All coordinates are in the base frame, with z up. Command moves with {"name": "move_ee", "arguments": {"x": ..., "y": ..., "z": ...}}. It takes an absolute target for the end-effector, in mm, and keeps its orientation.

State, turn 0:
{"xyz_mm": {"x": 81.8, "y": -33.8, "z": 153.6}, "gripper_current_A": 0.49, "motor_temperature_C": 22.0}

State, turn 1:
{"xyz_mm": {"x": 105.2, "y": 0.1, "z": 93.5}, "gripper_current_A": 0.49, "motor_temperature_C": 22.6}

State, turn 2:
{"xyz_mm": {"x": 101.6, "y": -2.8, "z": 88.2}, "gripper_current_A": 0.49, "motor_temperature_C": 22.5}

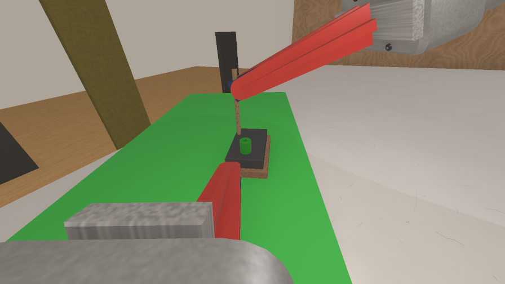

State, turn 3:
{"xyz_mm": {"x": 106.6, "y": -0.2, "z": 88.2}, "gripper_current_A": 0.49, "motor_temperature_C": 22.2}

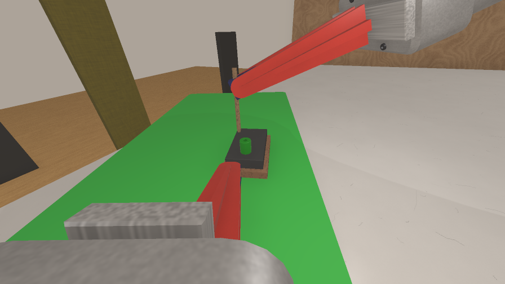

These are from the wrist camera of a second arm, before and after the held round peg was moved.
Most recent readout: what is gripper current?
0.49 A
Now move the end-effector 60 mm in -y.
{"name": "move_ee", "arguments": {"x": 106.6, "y": -60.2, "z": 88.2}}
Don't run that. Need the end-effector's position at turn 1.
{"x": 105.2, "y": 0.1, "z": 93.5}
